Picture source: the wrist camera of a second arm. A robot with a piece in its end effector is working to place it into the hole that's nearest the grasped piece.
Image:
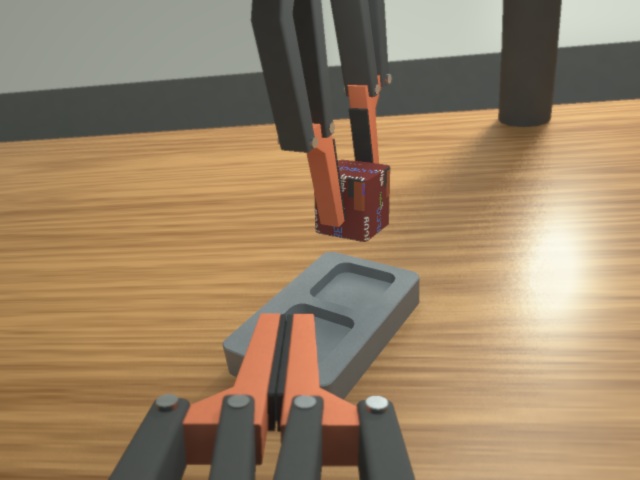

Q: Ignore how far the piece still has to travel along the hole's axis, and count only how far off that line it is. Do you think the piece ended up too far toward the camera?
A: No
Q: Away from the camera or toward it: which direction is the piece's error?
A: Away from the camera.
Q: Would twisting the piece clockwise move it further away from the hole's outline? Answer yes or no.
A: No
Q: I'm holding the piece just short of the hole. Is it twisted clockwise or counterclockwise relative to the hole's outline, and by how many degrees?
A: Counterclockwise, 4 degrees.
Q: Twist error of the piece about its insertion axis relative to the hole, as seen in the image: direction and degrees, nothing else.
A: counterclockwise 4°
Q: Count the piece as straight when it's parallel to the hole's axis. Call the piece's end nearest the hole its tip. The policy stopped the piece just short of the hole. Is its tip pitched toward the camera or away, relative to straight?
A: Its tip is pitched toward the camera.
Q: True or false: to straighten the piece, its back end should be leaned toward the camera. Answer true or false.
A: true
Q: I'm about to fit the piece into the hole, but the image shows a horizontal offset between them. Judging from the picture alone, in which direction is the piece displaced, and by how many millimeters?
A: Right, 2 mm.
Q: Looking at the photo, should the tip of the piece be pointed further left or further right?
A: It should be pointed further right.
